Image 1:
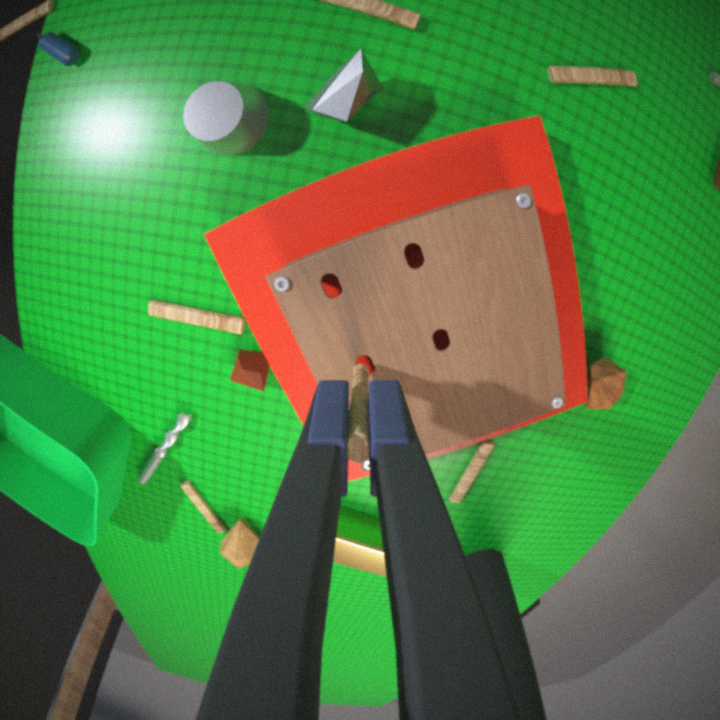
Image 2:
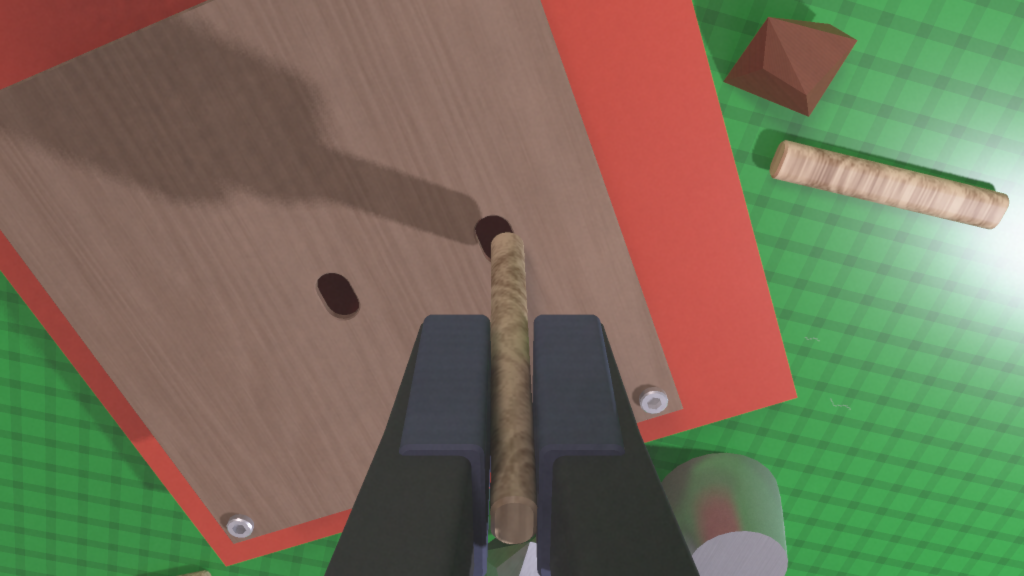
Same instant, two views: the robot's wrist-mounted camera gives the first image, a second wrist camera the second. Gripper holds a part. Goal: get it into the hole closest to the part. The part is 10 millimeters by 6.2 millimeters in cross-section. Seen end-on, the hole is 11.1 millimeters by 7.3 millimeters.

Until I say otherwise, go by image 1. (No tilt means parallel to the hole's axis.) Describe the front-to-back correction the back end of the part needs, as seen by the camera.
Leaning away from the camera
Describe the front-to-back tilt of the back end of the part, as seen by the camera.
Leaning toward the camera
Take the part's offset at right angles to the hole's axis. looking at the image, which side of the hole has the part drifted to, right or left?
left
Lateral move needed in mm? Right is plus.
2 mm
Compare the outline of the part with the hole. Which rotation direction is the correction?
Counterclockwise
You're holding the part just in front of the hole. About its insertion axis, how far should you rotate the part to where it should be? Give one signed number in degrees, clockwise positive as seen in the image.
-21.0°
